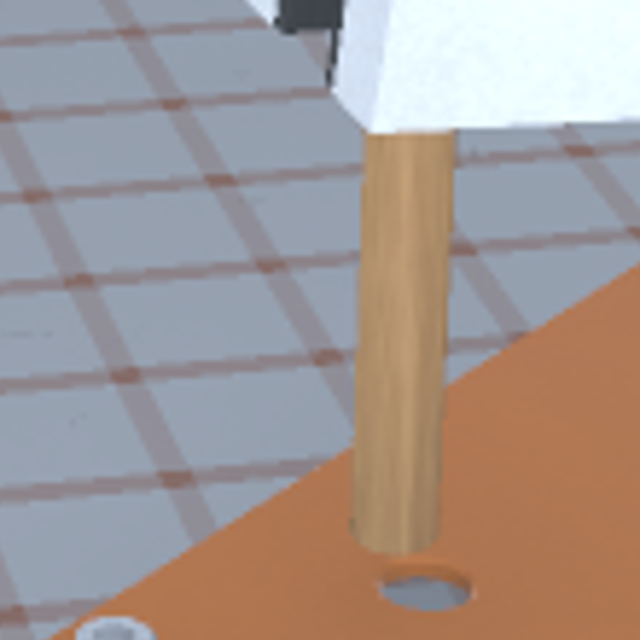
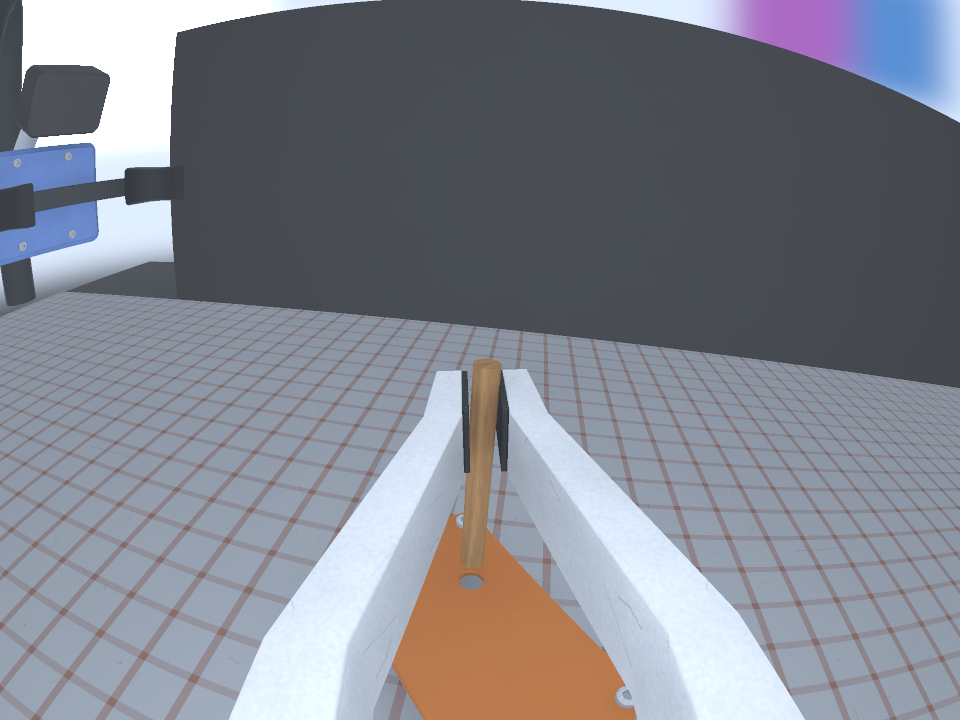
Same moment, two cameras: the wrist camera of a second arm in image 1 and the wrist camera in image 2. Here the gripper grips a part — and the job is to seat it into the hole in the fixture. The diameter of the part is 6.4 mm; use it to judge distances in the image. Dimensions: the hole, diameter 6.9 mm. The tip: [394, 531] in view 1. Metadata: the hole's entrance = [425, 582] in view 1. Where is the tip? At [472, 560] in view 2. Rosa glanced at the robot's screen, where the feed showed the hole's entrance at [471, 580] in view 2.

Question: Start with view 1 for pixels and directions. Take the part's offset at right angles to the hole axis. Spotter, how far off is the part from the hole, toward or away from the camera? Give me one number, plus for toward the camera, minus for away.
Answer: +2 mm
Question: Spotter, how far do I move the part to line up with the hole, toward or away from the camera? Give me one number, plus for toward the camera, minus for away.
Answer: -2 mm
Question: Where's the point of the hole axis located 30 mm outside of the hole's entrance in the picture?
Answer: [450, 220]
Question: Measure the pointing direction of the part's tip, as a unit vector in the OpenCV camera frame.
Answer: [0.02, 0.90, 0.44]
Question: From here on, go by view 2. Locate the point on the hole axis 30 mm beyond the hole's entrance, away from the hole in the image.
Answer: [479, 500]
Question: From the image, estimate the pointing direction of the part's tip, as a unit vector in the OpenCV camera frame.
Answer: [-0.06, 0.93, 0.35]
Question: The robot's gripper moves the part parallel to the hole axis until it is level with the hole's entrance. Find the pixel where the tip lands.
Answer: [471, 572]
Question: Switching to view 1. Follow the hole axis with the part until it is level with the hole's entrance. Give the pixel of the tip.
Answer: [390, 590]
